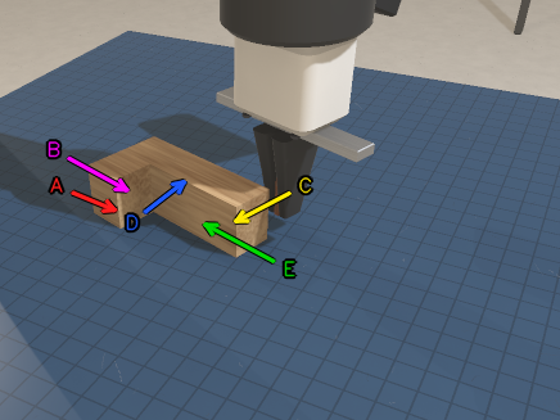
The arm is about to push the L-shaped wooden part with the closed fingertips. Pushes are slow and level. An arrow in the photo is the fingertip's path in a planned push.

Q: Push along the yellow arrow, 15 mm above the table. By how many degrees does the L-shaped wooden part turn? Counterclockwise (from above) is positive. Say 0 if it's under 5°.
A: -21
